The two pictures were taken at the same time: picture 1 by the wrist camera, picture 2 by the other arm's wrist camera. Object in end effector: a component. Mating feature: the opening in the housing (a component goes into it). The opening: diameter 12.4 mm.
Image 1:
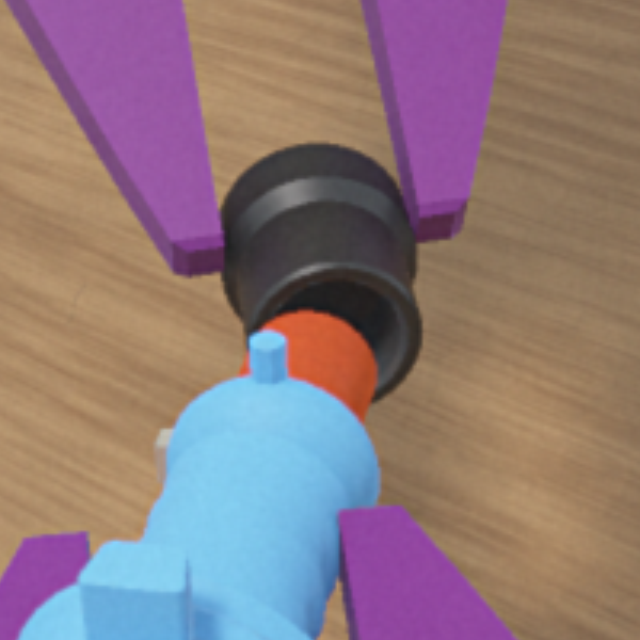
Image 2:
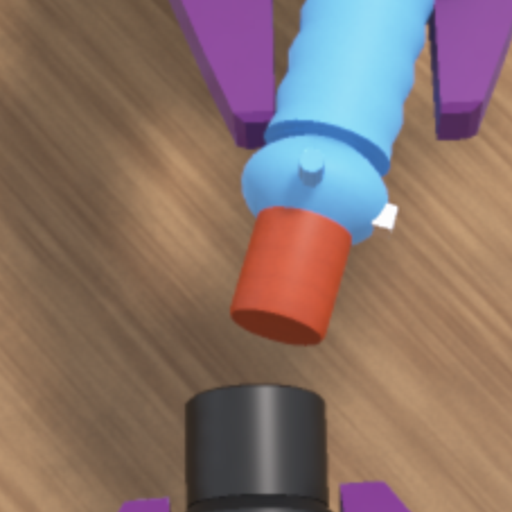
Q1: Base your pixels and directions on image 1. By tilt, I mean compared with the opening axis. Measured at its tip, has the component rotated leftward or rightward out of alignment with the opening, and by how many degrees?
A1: Rightward, 17°
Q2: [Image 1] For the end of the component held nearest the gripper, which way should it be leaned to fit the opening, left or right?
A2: right
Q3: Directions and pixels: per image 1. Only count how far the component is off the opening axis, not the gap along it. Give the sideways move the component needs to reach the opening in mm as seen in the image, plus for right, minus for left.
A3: +2 mm
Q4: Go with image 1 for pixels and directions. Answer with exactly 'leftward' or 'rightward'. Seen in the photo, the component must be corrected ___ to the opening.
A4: rightward
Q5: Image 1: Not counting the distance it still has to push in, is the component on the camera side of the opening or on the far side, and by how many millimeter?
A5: On the camera side, 3 mm.
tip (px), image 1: (312, 366)
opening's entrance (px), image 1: (334, 341)
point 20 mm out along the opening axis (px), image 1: (359, 463)
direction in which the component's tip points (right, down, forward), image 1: [0.28, -0.55, 0.79]
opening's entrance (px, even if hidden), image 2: (255, 402)
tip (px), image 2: (276, 327)
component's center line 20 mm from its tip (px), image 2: (321, 171)
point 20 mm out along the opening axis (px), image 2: (251, 240)
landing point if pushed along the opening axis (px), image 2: (277, 395)
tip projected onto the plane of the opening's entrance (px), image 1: (304, 319)
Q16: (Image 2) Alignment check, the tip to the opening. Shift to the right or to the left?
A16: left
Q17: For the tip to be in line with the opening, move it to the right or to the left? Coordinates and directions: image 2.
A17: left
